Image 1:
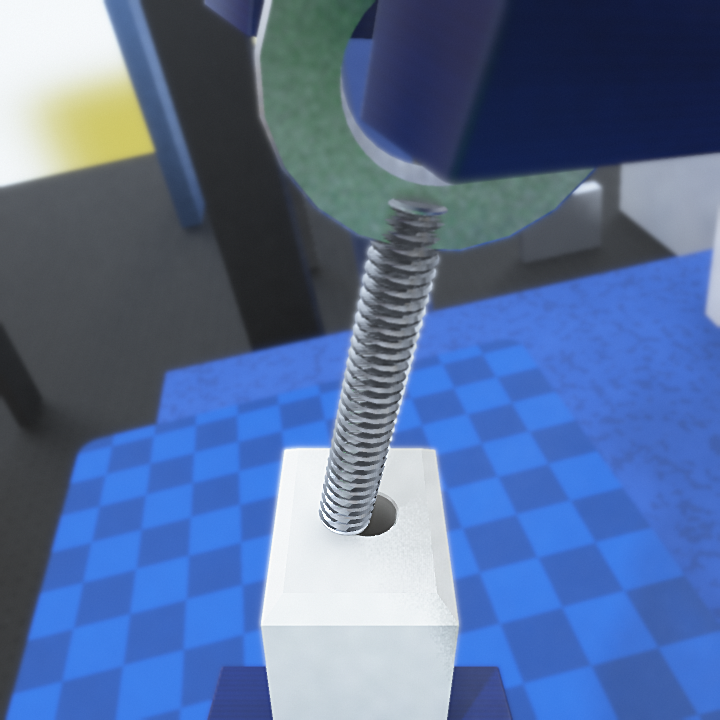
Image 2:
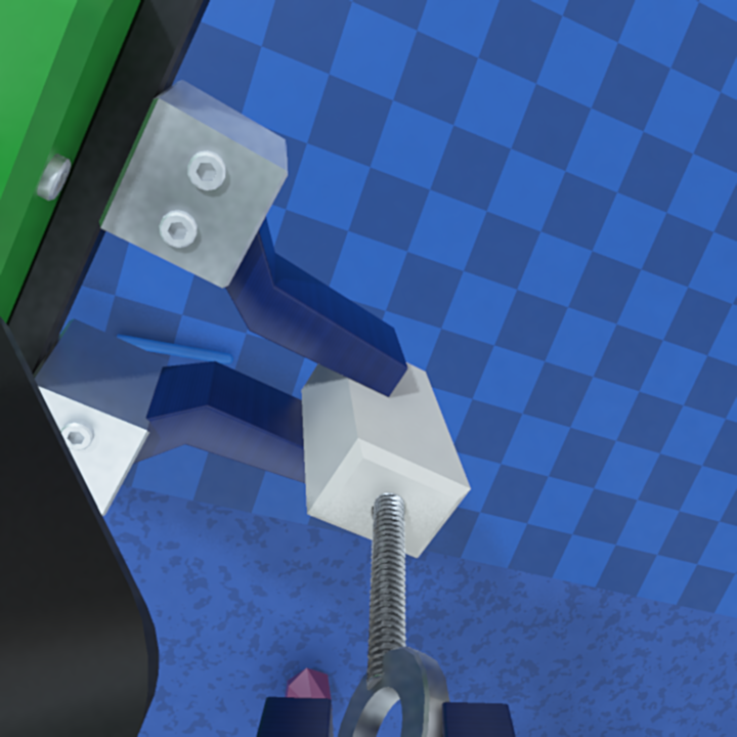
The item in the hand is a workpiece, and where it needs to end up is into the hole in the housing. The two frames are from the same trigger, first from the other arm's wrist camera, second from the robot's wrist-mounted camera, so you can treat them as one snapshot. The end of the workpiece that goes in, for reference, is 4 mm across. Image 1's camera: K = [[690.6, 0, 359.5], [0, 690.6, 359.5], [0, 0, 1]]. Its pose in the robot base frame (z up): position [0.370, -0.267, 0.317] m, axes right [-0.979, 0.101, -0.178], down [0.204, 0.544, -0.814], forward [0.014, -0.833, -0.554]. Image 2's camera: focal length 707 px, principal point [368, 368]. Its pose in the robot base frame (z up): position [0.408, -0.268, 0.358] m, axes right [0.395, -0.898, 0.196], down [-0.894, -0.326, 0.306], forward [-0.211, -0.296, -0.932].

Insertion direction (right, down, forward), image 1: [0.00, 0.83, 0.56]
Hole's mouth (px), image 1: [367, 512]
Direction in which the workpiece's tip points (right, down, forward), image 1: [-0.16, 0.78, 0.61]
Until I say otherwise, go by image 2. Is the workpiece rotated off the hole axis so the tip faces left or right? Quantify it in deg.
8.9 deg right
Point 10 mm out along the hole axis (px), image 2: [399, 565]
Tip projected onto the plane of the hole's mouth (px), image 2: [388, 498]
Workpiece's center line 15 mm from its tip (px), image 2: [387, 598]
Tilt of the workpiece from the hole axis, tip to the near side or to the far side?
Near side
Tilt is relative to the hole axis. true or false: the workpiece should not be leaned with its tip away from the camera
false
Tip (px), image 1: [344, 515]
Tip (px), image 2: [389, 502]
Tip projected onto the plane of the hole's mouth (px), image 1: [344, 523]
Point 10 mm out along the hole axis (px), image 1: [368, 408]
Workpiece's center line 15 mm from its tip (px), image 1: [380, 356]
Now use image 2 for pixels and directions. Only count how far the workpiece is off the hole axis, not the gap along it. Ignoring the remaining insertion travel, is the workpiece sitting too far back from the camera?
No.
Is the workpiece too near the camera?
Yes
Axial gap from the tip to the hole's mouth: 0.8 mm
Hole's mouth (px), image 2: [388, 511]
